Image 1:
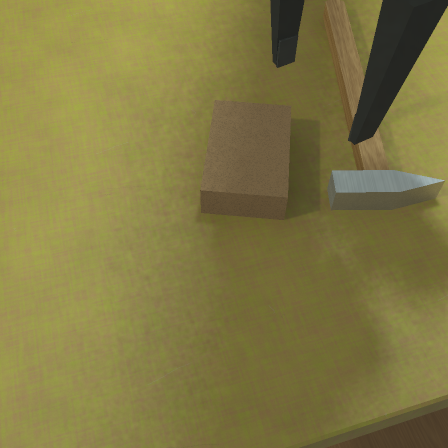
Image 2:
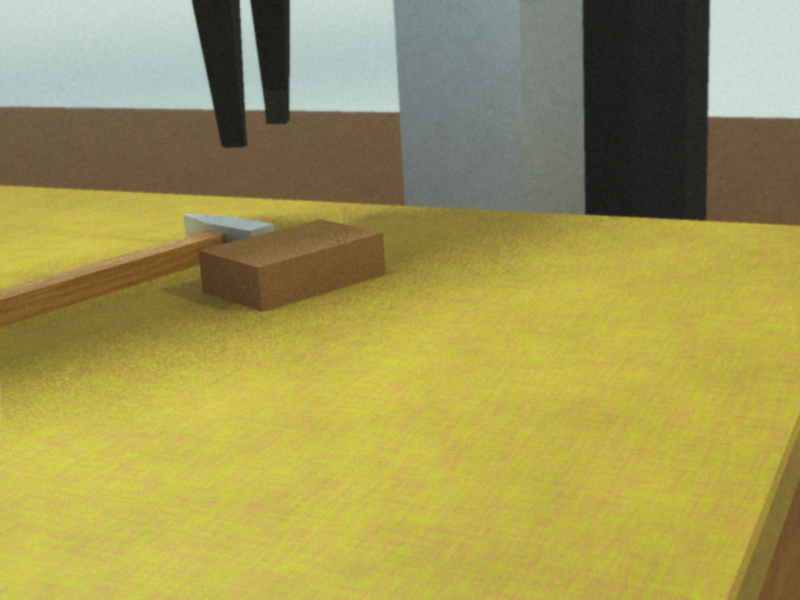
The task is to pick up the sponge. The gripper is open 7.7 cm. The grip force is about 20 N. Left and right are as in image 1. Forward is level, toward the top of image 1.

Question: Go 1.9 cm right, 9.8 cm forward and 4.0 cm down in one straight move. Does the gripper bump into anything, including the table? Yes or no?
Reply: No
